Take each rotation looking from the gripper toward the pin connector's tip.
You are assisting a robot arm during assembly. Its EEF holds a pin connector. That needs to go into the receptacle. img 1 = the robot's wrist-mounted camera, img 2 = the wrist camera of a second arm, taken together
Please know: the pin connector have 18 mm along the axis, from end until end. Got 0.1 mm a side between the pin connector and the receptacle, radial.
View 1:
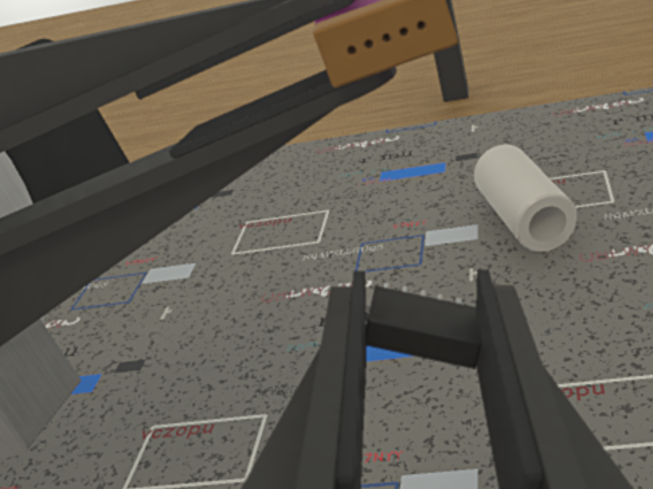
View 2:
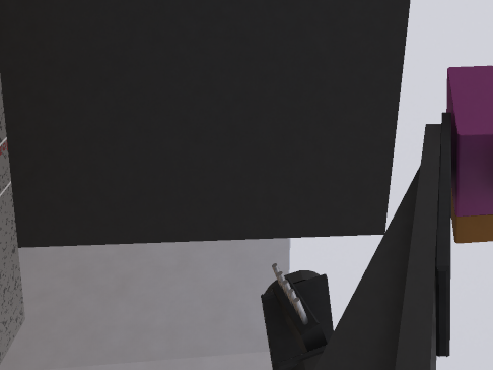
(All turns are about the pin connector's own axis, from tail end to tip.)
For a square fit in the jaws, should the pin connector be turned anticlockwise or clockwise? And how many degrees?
Anticlockwise, 12°
